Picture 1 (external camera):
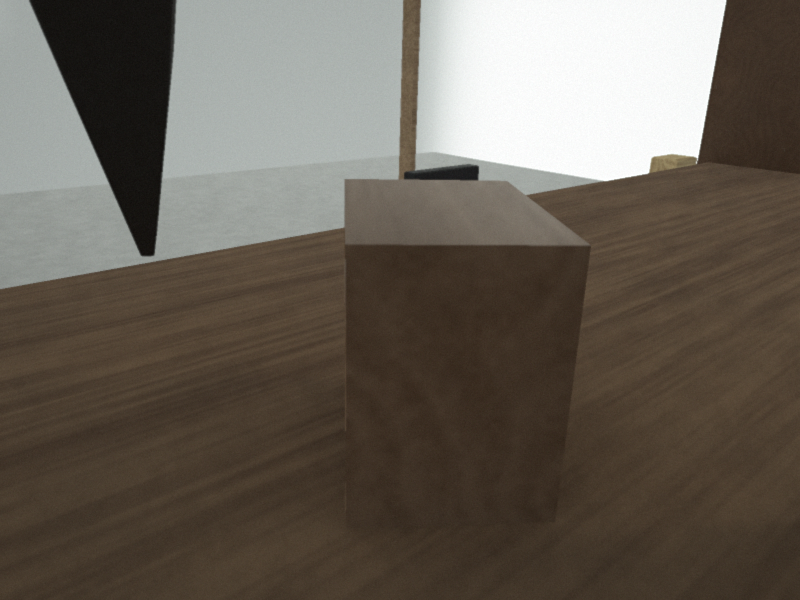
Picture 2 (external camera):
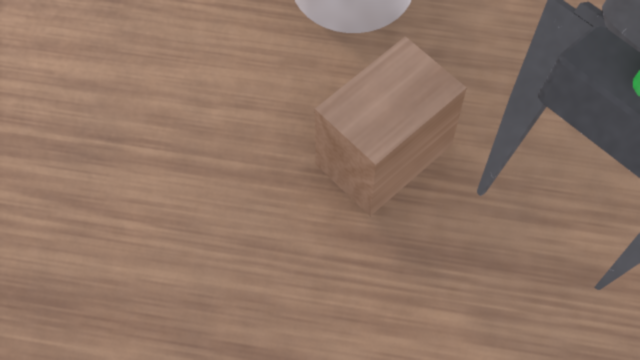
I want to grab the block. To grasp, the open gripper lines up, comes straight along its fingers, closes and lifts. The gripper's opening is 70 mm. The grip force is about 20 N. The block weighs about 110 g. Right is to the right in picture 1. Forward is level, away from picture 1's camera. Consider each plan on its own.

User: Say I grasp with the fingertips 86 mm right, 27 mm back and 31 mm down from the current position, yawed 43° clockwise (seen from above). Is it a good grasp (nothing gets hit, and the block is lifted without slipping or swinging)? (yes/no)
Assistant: no

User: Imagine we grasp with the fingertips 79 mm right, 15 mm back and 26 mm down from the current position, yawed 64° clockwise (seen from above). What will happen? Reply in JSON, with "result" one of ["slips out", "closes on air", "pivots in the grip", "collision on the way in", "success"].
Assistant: {"result": "slips out"}

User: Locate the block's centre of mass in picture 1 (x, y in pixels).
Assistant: [437, 330]

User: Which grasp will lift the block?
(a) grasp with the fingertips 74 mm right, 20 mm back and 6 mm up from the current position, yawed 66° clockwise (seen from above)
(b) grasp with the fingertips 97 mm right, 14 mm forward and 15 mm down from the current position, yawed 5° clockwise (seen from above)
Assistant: (b)

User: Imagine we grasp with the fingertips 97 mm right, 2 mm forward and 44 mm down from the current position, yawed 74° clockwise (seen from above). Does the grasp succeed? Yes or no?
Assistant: No

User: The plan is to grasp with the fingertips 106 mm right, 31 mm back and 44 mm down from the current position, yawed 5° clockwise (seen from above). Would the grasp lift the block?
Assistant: No

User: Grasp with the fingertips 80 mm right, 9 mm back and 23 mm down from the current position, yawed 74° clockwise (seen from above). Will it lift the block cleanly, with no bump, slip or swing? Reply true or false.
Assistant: false

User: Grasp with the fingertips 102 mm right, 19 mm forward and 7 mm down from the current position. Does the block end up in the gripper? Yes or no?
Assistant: Yes

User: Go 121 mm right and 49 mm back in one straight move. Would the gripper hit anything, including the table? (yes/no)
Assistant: yes

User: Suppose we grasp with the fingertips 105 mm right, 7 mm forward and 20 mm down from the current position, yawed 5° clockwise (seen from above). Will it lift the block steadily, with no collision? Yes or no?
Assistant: Yes

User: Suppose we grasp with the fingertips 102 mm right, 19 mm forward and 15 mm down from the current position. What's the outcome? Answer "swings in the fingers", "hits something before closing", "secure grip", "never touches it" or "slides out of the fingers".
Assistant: secure grip

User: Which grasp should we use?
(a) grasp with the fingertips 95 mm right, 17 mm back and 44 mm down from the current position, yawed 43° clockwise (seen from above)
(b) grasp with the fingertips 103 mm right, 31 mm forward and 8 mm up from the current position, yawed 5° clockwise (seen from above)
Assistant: (b)

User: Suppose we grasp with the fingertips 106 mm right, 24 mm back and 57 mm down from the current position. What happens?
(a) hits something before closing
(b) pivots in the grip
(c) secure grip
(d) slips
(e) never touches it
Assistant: a

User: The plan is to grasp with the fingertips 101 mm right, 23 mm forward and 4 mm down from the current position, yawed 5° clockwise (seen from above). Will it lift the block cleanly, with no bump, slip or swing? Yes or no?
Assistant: Yes
